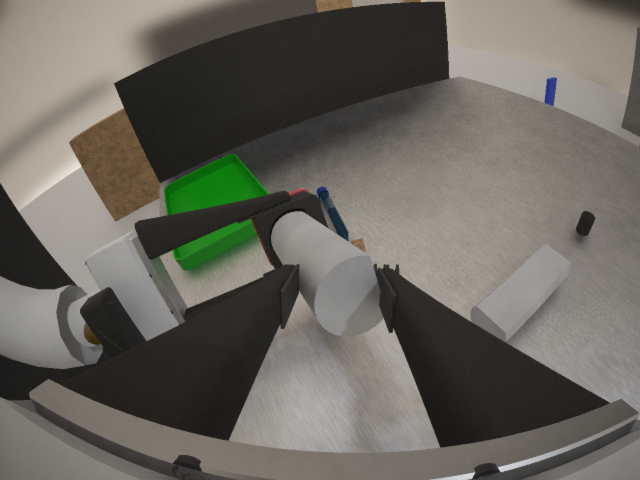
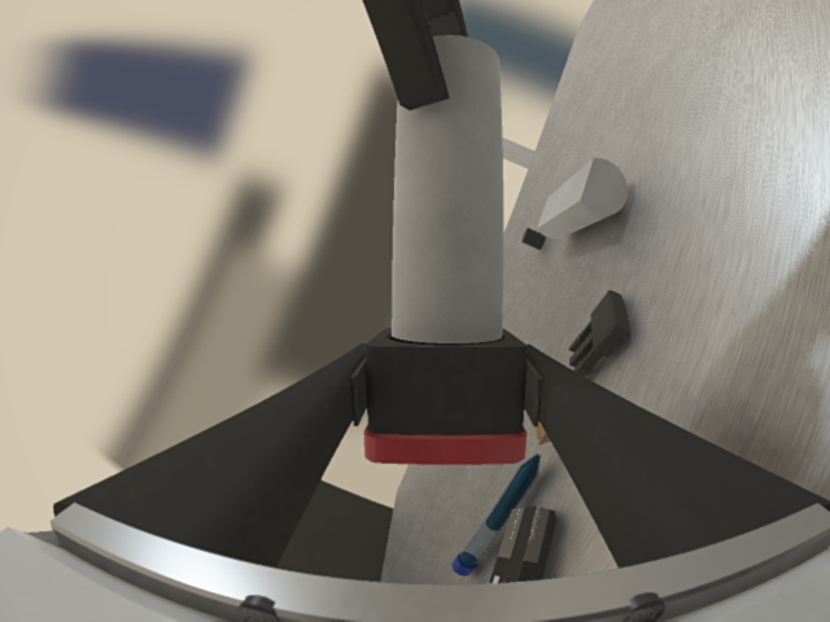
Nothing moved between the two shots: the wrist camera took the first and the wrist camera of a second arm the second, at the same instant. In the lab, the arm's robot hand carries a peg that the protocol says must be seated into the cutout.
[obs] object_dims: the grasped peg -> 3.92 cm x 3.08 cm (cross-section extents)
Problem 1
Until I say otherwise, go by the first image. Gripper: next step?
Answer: Move the peg 0.6 mm toward the top of the picture. Then push it straight in.
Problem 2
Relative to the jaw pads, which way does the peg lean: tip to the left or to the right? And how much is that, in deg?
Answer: left, 22 deg
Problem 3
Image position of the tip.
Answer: (296, 237)
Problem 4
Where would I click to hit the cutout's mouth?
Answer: (297, 236)
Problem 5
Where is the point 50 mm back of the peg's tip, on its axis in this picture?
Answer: (317, 258)
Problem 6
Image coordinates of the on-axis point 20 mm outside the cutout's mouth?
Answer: (304, 243)
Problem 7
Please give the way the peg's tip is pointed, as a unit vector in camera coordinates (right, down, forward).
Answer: [-0.36, -0.24, 0.90]
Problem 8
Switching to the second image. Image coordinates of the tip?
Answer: (447, 335)
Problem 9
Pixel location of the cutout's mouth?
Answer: (445, 335)
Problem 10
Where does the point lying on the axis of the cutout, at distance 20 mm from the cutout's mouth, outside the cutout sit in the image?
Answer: (445, 280)
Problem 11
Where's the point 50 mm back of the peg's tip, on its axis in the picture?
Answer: (448, 195)
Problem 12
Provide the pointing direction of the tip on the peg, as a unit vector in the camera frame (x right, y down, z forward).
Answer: [-0.01, 1.00, 0.05]
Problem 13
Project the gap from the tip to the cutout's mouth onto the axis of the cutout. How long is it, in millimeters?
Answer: 0.4 mm
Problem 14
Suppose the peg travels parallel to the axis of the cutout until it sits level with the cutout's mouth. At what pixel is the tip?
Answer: (447, 336)
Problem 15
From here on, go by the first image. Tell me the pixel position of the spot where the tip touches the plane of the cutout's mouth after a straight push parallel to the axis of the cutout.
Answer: (296, 237)
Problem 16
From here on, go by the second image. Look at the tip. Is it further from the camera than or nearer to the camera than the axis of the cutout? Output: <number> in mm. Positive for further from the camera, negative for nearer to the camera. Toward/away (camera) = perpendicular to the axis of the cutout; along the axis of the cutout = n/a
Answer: -0.5
